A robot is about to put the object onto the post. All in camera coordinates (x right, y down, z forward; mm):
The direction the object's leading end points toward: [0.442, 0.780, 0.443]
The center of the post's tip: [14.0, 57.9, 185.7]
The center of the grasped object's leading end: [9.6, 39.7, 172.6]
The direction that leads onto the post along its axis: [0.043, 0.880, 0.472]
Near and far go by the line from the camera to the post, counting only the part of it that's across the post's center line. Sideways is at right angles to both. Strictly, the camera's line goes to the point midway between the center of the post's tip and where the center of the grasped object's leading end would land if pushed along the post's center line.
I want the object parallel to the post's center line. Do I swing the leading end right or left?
Left
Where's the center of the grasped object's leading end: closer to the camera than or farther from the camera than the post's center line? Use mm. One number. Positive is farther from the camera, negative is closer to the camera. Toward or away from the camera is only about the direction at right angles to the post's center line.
-3.1
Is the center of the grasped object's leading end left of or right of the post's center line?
Left
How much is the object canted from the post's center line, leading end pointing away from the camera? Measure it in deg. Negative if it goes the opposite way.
3
